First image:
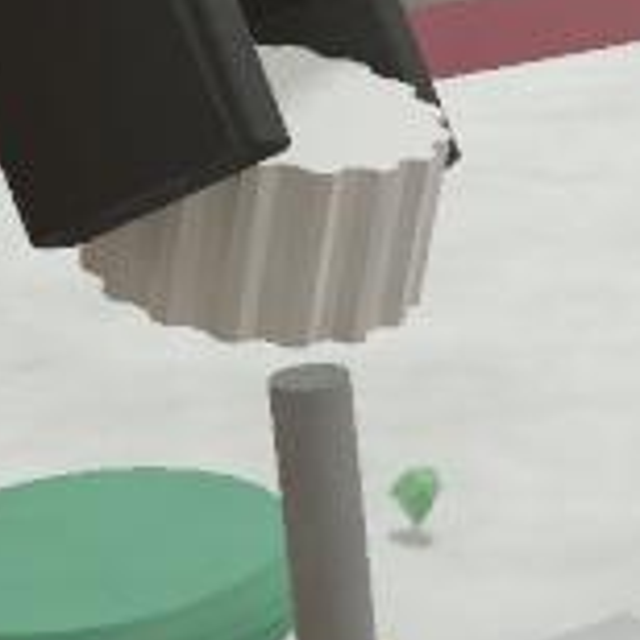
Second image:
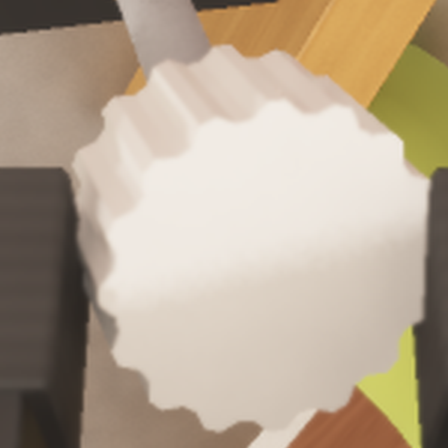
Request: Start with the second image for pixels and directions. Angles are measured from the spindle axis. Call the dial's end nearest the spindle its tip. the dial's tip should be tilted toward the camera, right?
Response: yes
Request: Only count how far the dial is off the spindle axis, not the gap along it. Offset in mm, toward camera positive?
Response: -4 mm
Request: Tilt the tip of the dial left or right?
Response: Right
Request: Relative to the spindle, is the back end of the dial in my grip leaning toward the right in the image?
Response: Yes
